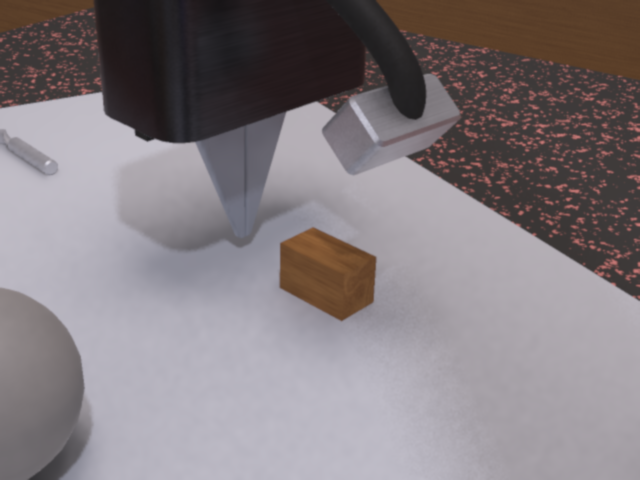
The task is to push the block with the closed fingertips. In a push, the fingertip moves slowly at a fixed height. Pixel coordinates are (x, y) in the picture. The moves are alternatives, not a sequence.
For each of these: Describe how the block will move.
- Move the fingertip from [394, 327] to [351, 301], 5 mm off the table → It slides along with almost no turn.
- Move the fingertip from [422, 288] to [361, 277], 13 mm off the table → It slides along with almost no turn.
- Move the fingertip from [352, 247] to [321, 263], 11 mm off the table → It slides, and turns counterclockwise by about 30° (seen from above).
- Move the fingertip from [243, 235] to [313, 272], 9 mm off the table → It slides along with almost no turn.
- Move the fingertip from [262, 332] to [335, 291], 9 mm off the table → It slides, and turns counterclockwise by about 30° (seen from above).
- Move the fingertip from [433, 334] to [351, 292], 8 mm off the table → It slides along with almost no turn.
